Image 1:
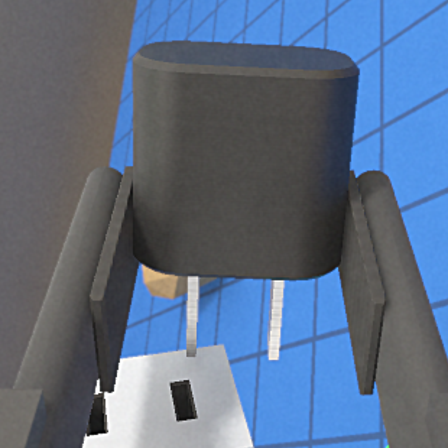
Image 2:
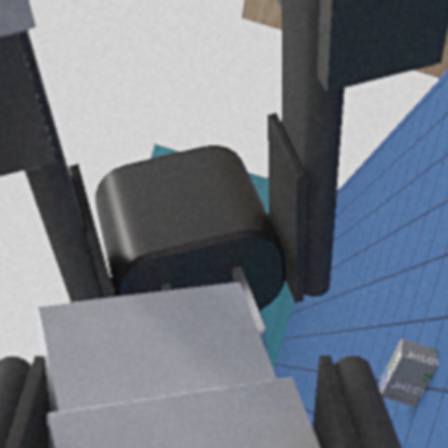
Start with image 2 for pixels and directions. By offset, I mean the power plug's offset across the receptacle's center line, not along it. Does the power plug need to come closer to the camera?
Yes.
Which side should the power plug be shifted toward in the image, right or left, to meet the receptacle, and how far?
Left, 12.4 mm
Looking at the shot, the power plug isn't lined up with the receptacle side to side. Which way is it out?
Right
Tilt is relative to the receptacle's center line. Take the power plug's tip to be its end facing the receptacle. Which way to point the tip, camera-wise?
Away from the camera.
